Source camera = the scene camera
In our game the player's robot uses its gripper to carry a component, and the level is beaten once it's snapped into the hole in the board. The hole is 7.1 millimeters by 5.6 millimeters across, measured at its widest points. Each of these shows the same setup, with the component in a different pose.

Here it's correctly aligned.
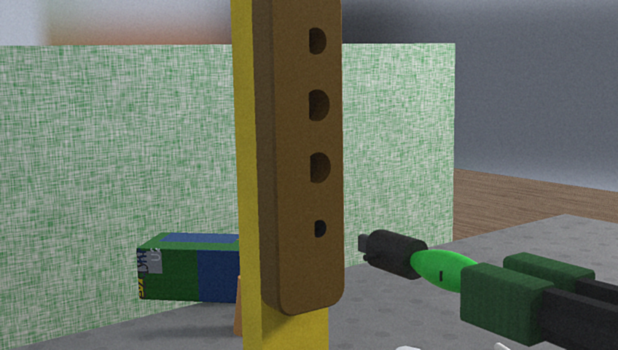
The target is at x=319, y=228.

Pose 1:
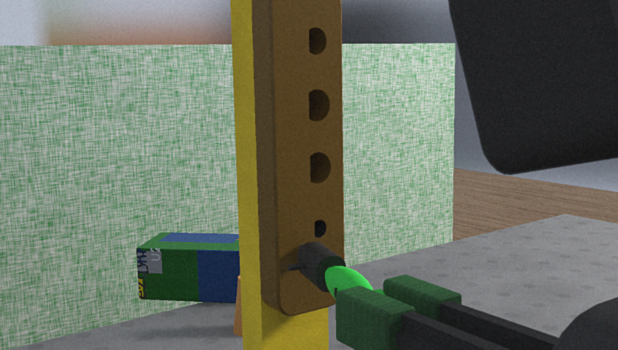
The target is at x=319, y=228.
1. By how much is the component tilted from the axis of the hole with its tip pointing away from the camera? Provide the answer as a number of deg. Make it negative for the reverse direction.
+11
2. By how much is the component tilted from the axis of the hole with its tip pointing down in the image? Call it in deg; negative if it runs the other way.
-7
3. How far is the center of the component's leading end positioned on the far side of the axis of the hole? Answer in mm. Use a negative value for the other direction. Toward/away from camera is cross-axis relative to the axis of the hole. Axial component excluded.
-4.1
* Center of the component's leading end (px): x=302, y=252
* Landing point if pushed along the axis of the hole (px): x=301, y=251
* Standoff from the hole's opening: 0.6 mm

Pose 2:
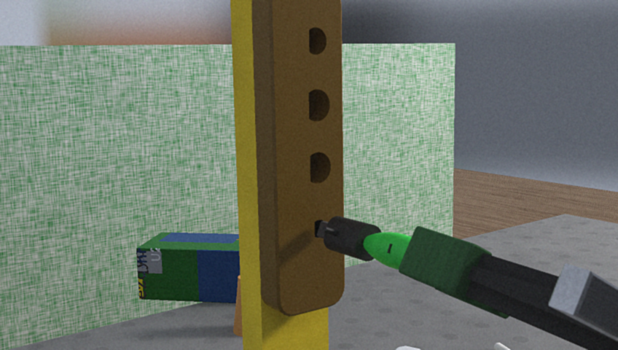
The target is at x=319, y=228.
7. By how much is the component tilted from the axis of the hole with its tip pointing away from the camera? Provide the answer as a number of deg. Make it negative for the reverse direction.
0
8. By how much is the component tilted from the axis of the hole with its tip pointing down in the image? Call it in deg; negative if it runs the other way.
+1
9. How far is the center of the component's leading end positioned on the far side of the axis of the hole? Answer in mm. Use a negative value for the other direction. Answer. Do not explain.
0.0
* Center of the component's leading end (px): x=322, y=229
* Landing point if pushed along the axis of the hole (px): x=319, y=228
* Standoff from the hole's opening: 2.2 mm

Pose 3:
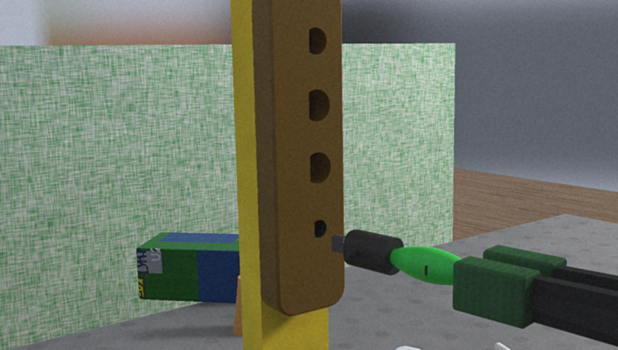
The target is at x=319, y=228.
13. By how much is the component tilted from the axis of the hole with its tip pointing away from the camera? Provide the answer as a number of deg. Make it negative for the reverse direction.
-11
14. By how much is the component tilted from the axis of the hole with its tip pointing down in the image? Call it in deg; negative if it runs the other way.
+4
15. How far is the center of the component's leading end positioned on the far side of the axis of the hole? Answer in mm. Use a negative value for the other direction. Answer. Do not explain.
+1.5
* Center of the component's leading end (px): x=334, y=242
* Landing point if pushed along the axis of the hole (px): x=319, y=237
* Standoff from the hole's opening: 9.9 mm

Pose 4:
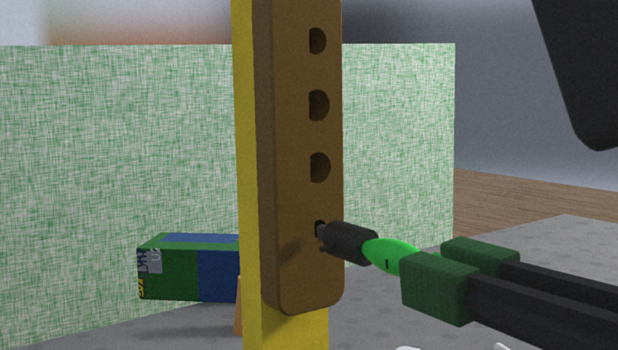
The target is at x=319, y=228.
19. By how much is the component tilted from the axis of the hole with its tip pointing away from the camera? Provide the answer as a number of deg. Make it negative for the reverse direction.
0
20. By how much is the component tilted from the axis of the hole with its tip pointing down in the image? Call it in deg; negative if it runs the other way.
0
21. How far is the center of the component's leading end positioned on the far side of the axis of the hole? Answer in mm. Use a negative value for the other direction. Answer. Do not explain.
-0.9
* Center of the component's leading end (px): x=321, y=232
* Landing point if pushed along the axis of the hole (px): x=316, y=231
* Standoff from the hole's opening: 3.2 mm

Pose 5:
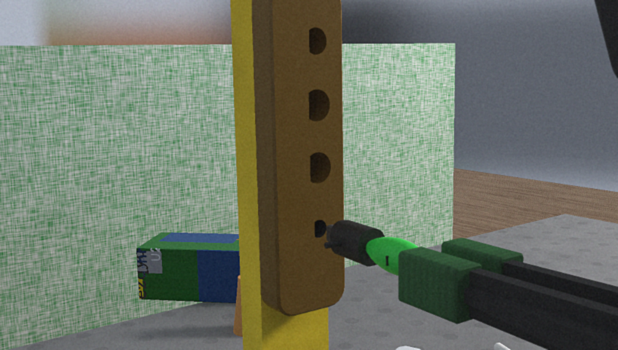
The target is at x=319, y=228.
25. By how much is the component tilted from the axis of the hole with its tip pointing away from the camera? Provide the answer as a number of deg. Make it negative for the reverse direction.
+5
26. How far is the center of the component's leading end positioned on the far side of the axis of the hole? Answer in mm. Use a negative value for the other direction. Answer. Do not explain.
+0.1
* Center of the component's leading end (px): x=330, y=232
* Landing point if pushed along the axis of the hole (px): x=319, y=229
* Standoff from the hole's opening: 7.4 mm

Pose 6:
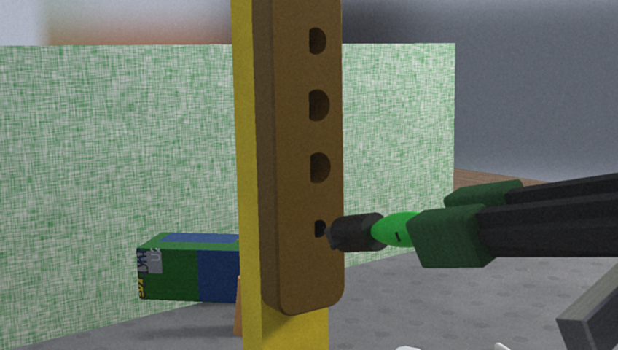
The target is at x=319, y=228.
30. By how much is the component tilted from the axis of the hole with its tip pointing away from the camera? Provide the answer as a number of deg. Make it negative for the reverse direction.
+5
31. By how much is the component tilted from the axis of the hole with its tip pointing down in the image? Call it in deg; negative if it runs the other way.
+13
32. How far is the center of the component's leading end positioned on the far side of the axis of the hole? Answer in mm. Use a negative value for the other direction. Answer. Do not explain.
-0.7
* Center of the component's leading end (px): x=330, y=235
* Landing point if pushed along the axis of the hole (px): x=316, y=230
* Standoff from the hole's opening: 8.6 mm
